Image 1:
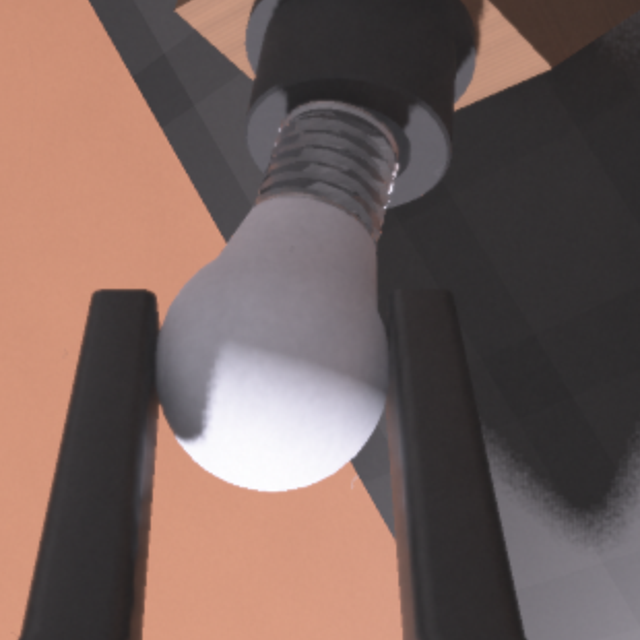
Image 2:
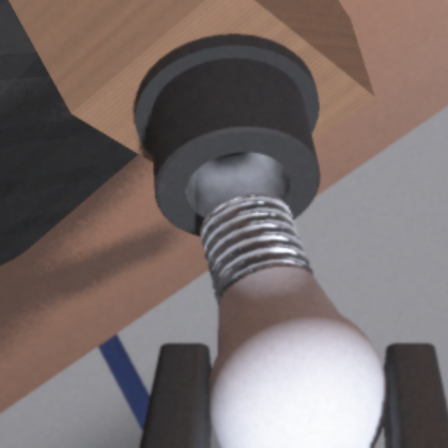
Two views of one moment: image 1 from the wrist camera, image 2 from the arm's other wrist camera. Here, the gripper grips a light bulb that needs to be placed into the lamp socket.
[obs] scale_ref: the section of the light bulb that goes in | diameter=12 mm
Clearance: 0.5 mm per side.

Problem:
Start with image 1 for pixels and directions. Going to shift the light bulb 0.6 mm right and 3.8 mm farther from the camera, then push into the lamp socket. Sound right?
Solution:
No. Tilt the light bulb's rear end 6.9 deg right, pivoting on its leading end. Then make that move, and slide it straight in.

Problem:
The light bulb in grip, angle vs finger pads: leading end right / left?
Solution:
right

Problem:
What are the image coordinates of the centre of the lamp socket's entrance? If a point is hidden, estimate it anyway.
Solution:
[346, 147]

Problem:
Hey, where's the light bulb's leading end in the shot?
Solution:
[340, 140]

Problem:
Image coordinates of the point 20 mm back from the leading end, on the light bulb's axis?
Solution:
[286, 316]

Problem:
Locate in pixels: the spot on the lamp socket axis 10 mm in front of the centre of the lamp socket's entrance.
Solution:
[334, 229]

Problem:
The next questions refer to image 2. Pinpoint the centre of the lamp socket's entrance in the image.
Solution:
[238, 189]

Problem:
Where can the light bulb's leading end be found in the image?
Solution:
[245, 222]

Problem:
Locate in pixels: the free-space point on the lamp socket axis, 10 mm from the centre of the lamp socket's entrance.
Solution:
[247, 252]

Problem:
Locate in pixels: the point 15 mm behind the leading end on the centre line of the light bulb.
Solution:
[275, 321]

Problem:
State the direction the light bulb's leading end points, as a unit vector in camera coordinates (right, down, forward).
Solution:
[-0.27, -0.65, 0.71]

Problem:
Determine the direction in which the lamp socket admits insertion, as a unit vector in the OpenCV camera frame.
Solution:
[-0.15, -0.67, 0.73]

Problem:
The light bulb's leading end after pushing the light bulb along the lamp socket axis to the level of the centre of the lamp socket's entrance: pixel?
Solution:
[243, 208]

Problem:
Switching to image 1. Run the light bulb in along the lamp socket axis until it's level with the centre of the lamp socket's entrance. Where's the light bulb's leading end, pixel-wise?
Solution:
[343, 122]

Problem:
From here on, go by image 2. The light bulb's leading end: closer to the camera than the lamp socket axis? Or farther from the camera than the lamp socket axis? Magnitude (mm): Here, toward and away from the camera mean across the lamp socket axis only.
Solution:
3.8 mm farther

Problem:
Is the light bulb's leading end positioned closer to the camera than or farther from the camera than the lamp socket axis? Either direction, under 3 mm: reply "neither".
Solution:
farther

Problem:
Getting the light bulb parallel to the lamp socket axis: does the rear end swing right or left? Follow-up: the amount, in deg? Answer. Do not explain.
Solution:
6.9 deg left

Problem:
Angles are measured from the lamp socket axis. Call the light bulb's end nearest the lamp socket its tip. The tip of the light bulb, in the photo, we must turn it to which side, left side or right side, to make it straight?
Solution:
right
